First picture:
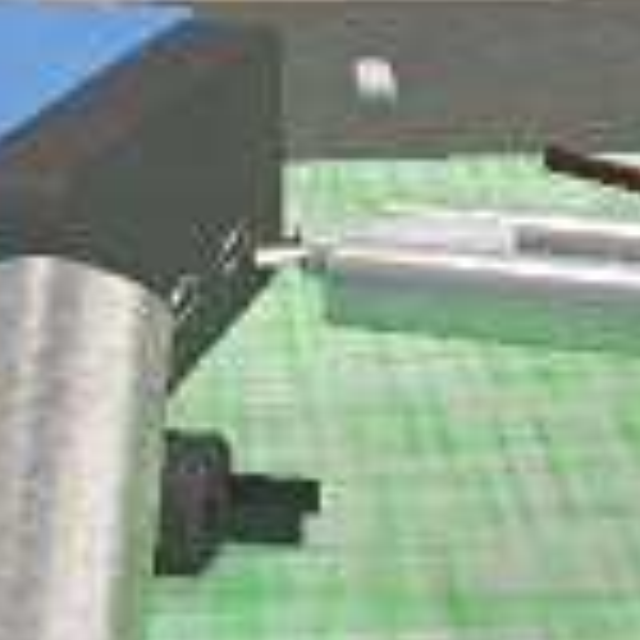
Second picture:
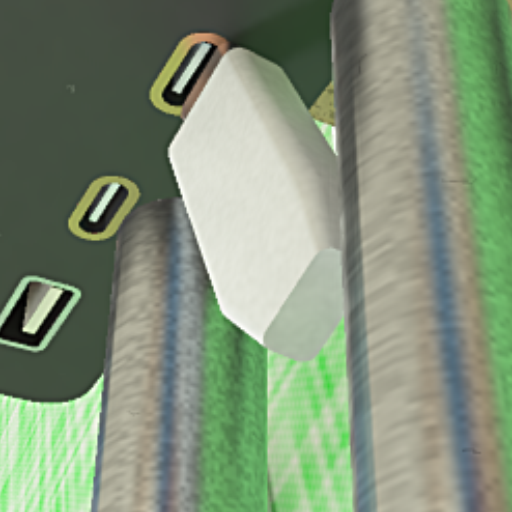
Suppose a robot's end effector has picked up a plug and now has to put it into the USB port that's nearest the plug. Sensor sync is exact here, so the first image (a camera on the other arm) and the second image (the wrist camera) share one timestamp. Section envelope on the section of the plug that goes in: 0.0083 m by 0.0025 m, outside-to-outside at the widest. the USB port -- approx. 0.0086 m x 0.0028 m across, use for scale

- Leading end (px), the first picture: (250, 253)
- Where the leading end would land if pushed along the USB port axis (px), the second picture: (211, 67)
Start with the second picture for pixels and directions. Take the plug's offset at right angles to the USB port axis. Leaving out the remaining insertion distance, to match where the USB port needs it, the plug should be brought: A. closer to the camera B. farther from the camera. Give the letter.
B
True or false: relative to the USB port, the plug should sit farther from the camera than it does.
True
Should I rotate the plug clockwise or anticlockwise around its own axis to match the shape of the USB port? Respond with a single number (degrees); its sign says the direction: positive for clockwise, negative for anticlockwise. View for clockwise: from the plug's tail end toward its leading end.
-7
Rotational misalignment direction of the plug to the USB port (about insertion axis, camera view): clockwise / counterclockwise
clockwise
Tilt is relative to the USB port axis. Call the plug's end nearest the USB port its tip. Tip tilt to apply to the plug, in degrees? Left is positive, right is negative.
-10°
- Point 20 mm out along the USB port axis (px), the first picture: (371, 260)
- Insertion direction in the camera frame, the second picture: [-0.01, -0.78, 0.63]
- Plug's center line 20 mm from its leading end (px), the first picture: (389, 244)
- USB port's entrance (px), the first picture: (234, 248)
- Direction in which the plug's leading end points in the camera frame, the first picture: [-0.97, 0.04, -0.23]
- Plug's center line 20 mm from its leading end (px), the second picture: (257, 181)
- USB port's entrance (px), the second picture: (191, 74)
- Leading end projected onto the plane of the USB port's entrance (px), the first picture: (237, 252)
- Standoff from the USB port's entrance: 0.19 cm
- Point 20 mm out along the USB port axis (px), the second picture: (181, 256)
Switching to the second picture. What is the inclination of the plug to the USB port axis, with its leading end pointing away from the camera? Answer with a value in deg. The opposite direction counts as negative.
25
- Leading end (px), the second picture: (211, 83)
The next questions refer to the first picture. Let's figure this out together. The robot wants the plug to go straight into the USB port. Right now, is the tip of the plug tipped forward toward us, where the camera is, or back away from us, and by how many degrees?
Forward toward us, 25 degrees.
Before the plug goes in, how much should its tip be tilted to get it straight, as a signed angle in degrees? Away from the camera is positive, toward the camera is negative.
+25°
